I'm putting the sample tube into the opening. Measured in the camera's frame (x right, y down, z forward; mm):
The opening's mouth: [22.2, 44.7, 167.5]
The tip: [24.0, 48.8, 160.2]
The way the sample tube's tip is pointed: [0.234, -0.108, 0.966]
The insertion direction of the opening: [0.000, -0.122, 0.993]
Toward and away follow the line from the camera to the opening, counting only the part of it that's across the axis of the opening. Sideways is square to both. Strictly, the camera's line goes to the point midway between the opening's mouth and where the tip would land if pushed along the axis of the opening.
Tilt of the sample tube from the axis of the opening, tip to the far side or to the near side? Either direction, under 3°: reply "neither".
far side
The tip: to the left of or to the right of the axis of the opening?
right
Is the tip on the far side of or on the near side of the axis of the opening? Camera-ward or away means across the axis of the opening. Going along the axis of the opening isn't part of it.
far side
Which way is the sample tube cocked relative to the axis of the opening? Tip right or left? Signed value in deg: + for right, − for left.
13
